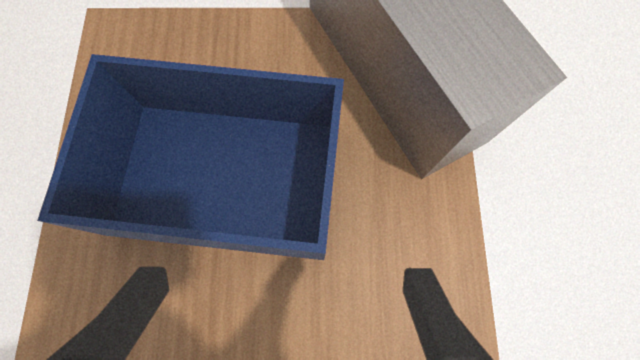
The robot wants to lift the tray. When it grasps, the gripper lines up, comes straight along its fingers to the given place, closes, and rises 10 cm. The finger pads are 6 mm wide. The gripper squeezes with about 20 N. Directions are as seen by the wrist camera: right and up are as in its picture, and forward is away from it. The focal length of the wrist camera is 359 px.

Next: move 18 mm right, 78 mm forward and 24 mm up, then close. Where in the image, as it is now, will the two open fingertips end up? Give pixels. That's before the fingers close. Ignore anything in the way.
[267, 190] and [403, 190]

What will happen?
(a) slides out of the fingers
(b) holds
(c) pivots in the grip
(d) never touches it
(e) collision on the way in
b

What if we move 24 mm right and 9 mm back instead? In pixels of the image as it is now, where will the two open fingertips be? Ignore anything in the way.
[241, 288] and [496, 289]

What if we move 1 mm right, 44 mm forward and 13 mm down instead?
[213, 280] and [380, 281]

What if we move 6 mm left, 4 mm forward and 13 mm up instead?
[153, 234] and [378, 235]

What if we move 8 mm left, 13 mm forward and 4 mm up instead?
[162, 255] and [371, 256]

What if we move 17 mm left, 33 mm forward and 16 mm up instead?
[160, 215] and [339, 215]

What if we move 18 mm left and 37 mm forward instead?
[162, 253] and [336, 254]

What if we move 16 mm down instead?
[167, 334] and [401, 335]
